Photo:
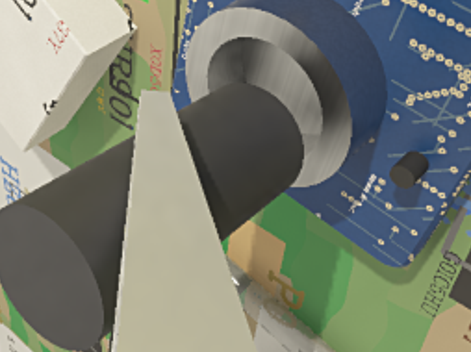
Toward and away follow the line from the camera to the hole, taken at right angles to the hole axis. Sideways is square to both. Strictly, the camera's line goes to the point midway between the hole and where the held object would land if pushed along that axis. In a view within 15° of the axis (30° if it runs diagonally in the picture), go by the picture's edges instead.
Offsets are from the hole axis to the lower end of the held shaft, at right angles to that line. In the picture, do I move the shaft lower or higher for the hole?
Move it higher in the picture.

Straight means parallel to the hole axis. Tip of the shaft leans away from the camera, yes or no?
Yes

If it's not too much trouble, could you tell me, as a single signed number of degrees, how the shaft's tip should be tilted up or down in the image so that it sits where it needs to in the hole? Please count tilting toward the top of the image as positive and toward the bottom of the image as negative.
+3°
